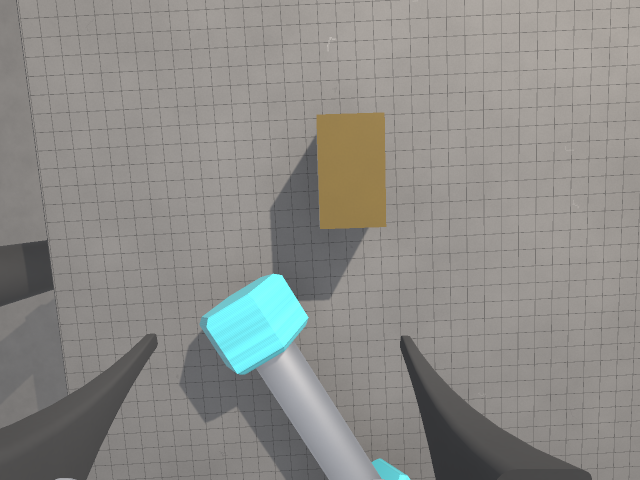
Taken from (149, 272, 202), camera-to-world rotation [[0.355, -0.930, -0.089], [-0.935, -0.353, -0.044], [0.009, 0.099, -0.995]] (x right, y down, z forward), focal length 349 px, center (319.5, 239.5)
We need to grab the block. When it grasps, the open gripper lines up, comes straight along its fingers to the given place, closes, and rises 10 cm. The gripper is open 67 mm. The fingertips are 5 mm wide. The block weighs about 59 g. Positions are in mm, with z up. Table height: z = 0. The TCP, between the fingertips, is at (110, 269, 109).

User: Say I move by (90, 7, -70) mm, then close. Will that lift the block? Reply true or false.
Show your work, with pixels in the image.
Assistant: Open fingertips: (275, 94) and (423, 96)
Their height above the table: 39 mm
Way in: clear.
Between the pads: nothing. They close 5 mm to the side of it.
Answer: false

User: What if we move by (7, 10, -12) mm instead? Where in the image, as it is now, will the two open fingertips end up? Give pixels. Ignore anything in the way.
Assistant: (151, 291) and (369, 293)

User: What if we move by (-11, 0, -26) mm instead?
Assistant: (180, 339) and (371, 340)

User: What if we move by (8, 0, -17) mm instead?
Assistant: (189, 295) and (397, 297)

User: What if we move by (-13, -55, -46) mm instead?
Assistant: (322, 370) and (483, 371)

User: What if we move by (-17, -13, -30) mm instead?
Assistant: (214, 362) and (397, 363)

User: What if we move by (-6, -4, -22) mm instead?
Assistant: (191, 336) and (389, 337)

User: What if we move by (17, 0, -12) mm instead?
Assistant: (192, 274) and (411, 276)

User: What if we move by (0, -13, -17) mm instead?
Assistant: (219, 332) and (424, 334)
